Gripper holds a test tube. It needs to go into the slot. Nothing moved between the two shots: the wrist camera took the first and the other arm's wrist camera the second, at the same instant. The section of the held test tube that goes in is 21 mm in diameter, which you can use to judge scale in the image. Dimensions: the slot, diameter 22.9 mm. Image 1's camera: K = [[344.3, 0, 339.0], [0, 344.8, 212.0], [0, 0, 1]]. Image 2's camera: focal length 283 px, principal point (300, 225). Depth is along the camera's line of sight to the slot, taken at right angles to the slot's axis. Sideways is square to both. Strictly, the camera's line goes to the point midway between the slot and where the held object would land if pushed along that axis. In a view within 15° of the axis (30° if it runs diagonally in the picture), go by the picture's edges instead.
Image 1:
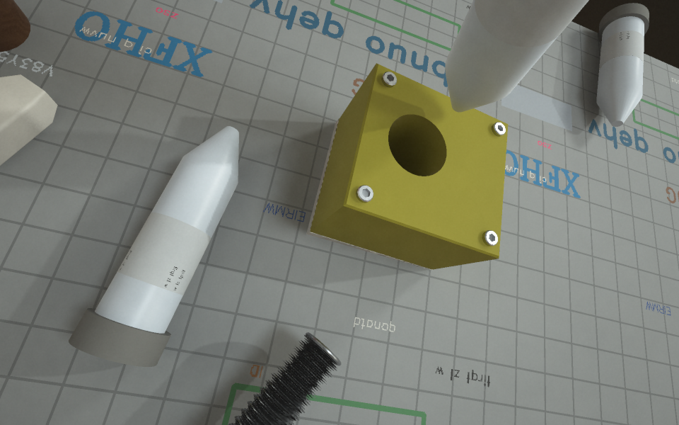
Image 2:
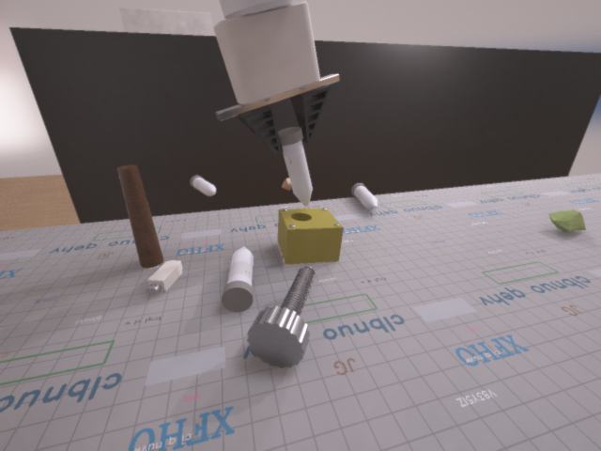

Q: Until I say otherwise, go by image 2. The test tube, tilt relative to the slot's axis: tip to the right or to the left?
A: Right
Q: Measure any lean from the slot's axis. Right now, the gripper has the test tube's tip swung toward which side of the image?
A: Right
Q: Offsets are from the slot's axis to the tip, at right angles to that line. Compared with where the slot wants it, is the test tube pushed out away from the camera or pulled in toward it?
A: Pushed out
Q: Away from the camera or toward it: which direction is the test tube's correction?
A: Toward the camera.
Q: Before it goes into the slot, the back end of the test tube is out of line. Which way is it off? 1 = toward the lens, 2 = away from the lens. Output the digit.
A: 1
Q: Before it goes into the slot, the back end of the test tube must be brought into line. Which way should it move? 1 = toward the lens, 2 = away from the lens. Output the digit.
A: 2
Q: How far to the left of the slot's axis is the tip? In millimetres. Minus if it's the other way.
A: -5
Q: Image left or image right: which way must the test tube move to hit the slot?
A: Image left
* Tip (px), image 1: (459, 105)
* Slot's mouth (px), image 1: (418, 144)
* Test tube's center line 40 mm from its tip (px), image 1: (517, 12)
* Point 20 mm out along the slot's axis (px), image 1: (455, 115)
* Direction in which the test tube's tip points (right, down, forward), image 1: [0.00, 0.23, 0.97]
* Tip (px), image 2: (306, 205)
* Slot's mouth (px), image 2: (301, 216)
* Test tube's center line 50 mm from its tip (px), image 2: (296, 164)
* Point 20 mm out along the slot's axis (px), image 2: (302, 199)
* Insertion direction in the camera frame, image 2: [-0.07, 0.91, 0.40]
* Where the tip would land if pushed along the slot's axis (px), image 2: (305, 211)
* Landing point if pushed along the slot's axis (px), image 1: (445, 116)
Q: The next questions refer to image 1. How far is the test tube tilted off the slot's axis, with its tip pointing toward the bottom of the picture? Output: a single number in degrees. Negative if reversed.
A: 11
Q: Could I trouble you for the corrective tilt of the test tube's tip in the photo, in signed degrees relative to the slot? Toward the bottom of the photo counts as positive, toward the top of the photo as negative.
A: -11°
